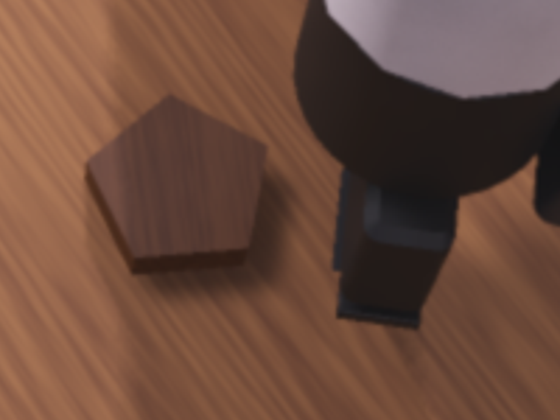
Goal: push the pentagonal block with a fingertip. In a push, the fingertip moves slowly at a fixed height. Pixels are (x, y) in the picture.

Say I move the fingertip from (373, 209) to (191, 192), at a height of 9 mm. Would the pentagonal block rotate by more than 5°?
No
